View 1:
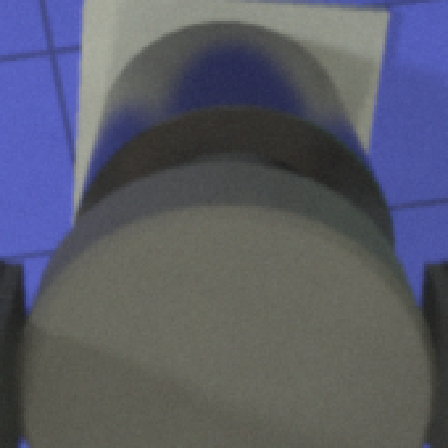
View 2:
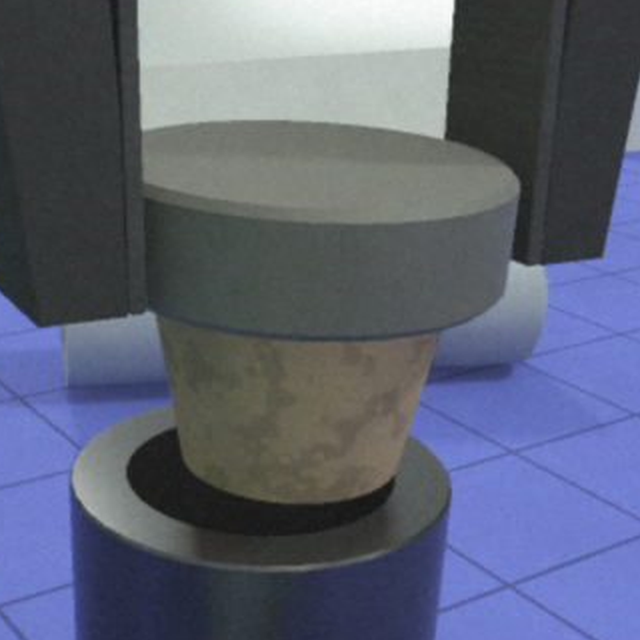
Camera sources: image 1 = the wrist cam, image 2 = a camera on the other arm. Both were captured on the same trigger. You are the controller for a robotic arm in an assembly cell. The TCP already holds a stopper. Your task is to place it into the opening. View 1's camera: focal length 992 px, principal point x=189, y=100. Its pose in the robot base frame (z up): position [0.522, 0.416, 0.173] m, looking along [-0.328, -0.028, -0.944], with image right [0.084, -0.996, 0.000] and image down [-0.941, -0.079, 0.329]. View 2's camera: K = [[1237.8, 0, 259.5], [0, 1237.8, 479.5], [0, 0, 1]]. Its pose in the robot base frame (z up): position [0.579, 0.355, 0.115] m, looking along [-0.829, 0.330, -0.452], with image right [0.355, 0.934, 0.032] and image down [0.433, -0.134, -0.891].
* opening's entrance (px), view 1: x=233, y=258
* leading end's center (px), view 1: x=220, y=247
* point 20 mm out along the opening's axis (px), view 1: x=239, y=337
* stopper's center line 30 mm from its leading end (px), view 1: x=224, y=378
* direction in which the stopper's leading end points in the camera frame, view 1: [0.01, -0.33, 0.94]
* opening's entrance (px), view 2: x=260, y=470
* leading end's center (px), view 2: x=289, y=453
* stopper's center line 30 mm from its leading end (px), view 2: x=305, y=198
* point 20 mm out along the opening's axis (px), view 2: x=266, y=311
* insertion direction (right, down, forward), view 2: [-0.03, 0.89, 0.45]
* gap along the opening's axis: 3 mm
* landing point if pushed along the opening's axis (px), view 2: x=288, y=480
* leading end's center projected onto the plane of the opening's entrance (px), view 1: x=219, y=235
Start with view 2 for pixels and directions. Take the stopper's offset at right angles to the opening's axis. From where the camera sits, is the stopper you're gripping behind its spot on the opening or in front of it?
In front
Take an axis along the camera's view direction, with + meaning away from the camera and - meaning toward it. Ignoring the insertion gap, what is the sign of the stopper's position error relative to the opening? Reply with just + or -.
-
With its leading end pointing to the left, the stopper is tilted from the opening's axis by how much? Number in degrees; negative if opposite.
1
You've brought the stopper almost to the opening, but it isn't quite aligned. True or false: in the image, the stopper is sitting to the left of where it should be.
False
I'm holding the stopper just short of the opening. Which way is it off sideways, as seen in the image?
Right.
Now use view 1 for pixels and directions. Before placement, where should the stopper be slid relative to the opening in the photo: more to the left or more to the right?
It should be slid more to the right.
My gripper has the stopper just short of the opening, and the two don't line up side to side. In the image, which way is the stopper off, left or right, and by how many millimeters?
Left, 2 mm
